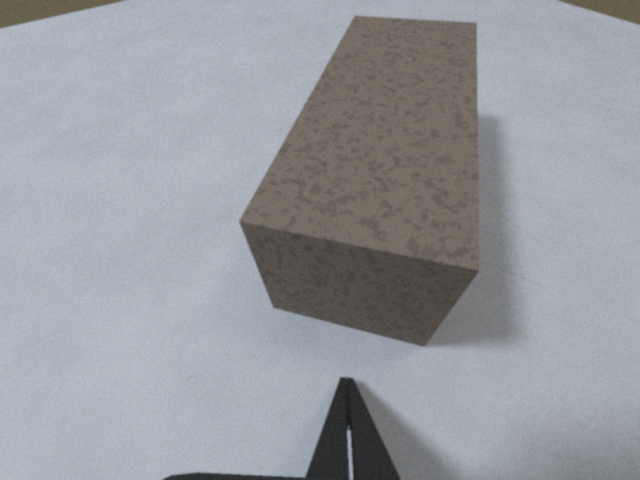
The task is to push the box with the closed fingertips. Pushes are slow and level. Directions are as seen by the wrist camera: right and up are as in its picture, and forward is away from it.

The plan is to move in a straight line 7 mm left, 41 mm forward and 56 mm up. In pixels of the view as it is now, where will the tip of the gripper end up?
(328, 255)

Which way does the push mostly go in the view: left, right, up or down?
up

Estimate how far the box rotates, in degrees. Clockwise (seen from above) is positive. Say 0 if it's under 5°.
9
